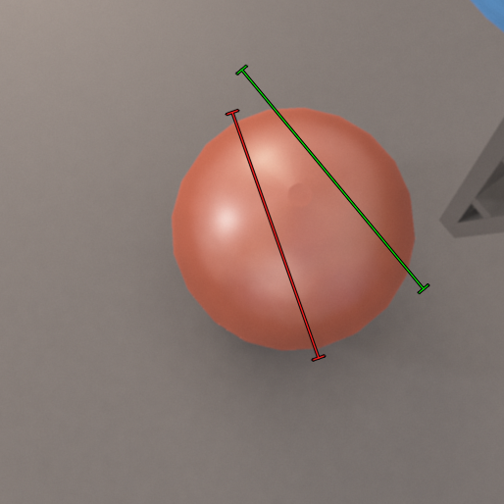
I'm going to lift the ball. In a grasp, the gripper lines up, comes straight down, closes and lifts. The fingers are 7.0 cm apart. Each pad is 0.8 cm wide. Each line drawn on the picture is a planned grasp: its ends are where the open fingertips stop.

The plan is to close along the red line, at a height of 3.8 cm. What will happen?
It's held firmly, and lifts cleanly.
